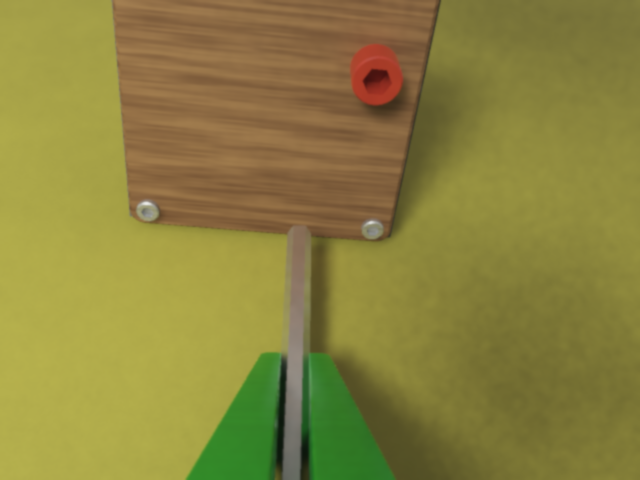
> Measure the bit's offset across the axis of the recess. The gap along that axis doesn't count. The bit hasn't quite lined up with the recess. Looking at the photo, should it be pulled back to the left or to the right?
It should be pulled back to the right.
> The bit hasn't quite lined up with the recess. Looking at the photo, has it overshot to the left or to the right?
It has overshot to the left.
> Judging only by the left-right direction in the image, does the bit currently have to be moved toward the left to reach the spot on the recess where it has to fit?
No
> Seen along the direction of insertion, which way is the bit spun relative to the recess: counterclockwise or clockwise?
It's spun counterclockwise.
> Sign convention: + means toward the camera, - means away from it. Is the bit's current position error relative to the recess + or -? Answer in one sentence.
The error is -.
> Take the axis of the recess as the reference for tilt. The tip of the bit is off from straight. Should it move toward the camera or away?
away
